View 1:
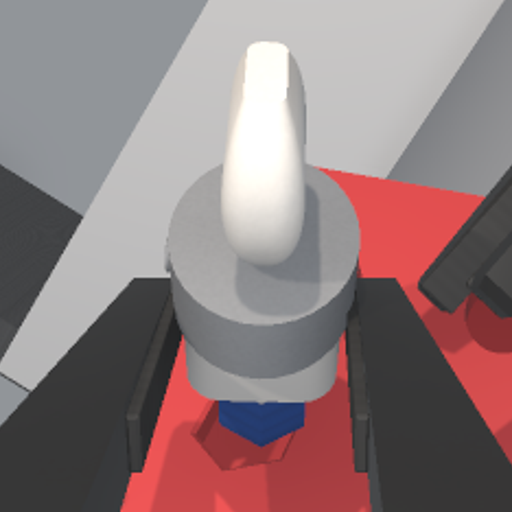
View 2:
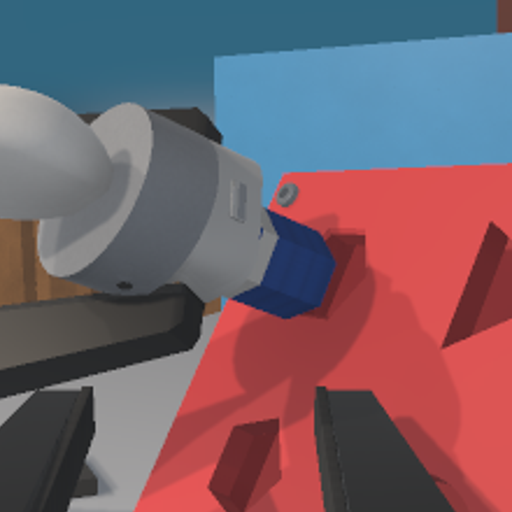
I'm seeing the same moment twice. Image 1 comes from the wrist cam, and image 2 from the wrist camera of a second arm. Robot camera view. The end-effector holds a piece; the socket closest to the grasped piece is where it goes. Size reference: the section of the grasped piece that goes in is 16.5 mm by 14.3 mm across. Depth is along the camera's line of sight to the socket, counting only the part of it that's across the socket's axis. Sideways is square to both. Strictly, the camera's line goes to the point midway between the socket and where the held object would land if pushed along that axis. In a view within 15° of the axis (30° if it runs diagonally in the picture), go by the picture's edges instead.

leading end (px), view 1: (262, 406)
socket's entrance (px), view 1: (247, 422)
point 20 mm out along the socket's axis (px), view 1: (230, 348)
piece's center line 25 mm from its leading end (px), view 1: (263, 315)
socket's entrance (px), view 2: (328, 272)
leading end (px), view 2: (305, 277)
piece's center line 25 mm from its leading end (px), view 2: (190, 230)
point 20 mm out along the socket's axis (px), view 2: (247, 219)
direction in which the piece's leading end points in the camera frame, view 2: [0.77, 0.30, 0.56]
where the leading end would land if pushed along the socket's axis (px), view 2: (324, 288)
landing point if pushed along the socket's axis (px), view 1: (266, 423)

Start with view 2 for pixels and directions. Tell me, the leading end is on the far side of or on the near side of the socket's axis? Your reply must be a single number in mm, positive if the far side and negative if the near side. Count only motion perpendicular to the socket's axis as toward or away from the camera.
-1.7

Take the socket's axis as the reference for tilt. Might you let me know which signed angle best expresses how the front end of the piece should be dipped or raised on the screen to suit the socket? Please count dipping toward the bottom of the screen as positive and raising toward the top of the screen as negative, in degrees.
+9°

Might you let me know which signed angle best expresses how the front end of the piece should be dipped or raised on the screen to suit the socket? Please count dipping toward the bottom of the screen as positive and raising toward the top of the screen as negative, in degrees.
+9°

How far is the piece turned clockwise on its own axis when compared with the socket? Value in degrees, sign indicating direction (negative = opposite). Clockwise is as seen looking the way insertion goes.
-22

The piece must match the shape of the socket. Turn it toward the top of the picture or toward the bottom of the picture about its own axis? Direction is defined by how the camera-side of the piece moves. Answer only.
down
